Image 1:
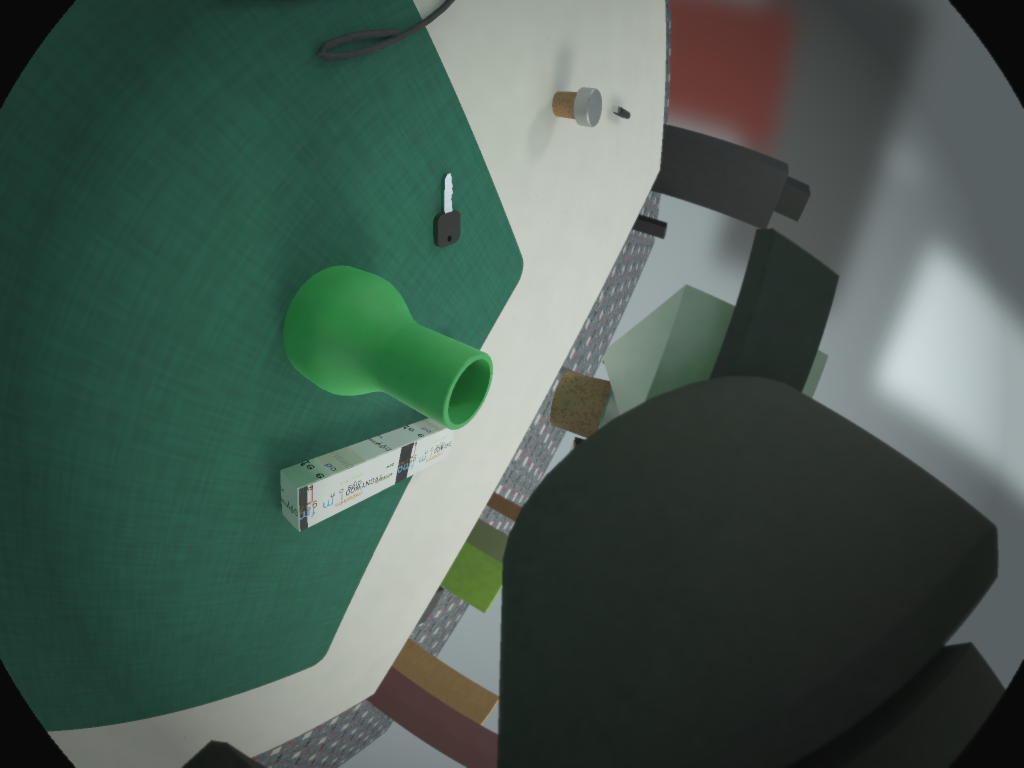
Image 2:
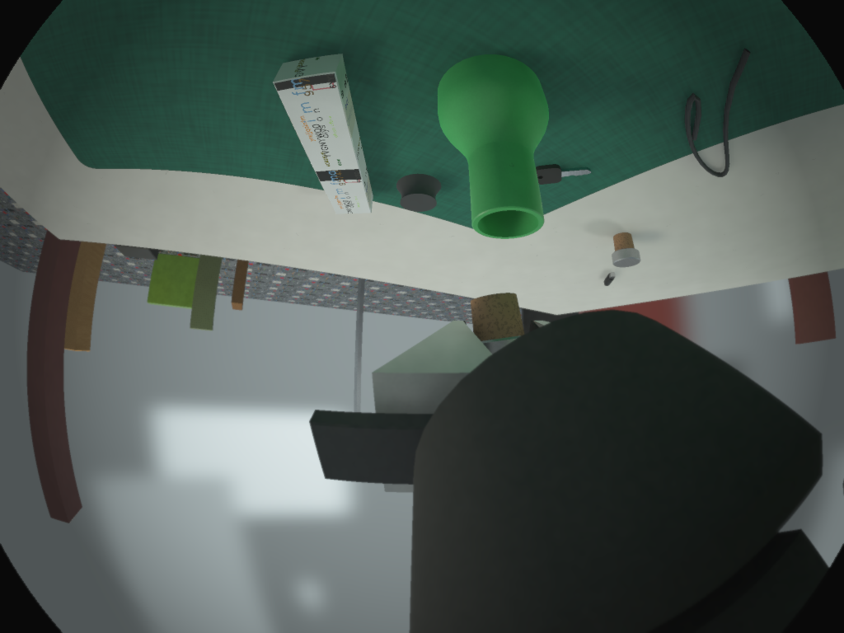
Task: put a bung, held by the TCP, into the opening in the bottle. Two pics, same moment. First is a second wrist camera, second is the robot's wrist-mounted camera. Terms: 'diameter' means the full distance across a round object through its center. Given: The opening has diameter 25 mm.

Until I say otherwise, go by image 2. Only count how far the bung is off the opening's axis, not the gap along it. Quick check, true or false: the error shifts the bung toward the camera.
False
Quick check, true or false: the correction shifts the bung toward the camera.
True
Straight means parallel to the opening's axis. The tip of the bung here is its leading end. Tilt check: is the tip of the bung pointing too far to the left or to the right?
left
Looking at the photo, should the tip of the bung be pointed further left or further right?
It should be pointed further right.
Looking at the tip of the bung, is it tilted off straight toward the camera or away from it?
Toward
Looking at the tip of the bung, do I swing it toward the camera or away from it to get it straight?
Away
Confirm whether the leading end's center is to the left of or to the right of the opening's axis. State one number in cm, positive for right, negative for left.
-0.84
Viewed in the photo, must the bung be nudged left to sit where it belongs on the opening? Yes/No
No
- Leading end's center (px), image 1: (561, 398)
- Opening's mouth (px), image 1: (470, 392)
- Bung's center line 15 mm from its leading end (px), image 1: (595, 409)
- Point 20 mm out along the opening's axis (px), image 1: (519, 416)
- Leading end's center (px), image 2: (493, 298)
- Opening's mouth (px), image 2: (508, 224)
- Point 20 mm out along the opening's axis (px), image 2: (511, 272)
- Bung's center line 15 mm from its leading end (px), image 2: (498, 329)
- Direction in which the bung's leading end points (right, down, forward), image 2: [-0.11, -0.98, 0.15]
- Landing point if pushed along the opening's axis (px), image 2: (491, 253)
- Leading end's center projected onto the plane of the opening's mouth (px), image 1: (512, 376)
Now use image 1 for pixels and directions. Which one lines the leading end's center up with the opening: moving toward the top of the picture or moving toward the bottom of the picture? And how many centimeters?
Down, 1.22 cm
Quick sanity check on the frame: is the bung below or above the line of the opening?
Above
